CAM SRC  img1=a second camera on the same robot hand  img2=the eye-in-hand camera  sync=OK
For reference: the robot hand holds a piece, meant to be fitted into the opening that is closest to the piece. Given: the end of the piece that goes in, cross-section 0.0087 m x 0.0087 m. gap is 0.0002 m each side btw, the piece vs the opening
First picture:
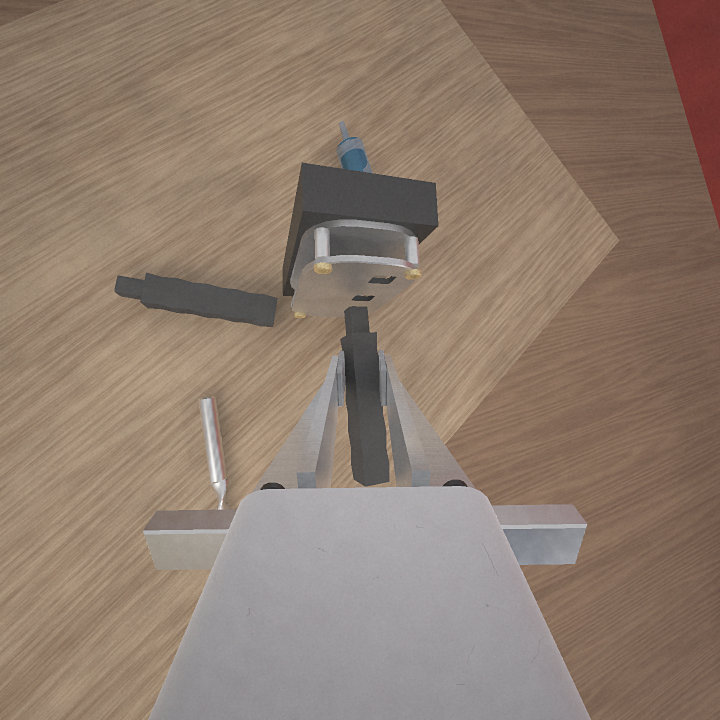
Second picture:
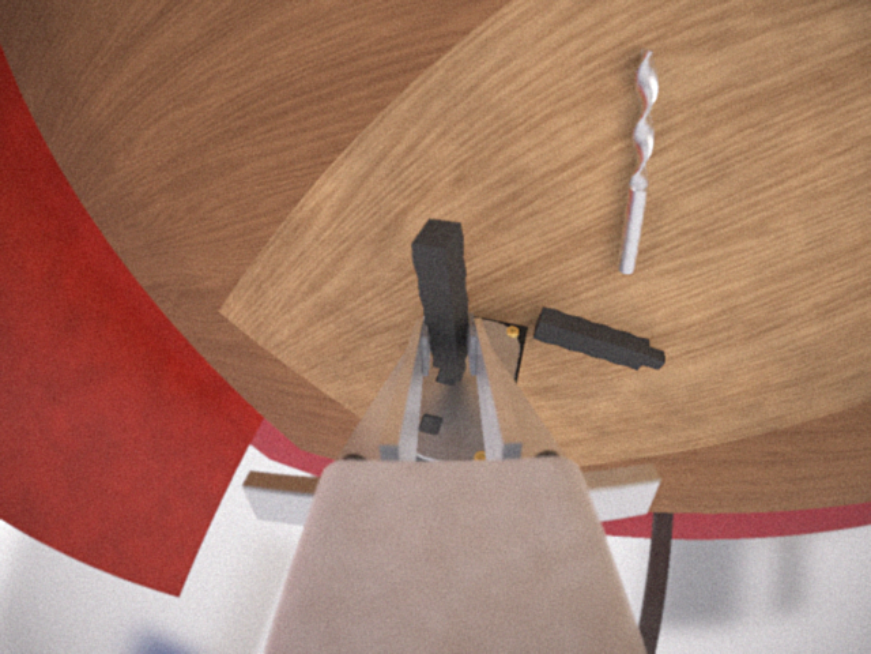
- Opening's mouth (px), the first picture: (362, 298)
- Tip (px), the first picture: (355, 308)
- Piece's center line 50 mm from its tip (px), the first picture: (365, 420)
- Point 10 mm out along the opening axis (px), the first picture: (363, 319)
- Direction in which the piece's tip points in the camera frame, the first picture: [-0.09, -0.99, 0.08]
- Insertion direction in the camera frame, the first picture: [-0.04, -0.99, 0.10]
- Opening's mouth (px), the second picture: (447, 376)
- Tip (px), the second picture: (454, 372)
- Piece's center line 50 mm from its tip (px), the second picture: (444, 292)
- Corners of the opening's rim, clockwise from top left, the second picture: (440, 366), (459, 370), (454, 386), (434, 382)
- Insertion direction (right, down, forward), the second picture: [0.04, 0.65, 0.76]
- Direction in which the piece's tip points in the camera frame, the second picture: [0.09, 0.66, 0.75]
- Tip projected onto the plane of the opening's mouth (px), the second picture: (454, 378)
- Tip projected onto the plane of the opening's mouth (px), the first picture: (355, 297)
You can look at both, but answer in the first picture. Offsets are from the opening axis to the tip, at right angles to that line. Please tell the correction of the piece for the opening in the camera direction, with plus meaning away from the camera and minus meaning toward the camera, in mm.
+1 mm
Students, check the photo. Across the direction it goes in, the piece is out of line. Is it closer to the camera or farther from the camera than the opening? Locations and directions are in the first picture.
Closer
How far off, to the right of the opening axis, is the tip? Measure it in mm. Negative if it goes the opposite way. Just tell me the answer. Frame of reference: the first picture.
-4
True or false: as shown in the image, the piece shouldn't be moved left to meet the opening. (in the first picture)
True
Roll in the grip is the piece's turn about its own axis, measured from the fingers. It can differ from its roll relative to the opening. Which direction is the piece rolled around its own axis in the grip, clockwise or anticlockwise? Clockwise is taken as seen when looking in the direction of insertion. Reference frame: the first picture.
Clockwise
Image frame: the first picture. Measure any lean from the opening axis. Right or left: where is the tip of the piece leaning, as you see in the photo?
left
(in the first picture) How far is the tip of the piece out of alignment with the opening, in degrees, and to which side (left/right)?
3 degrees, left
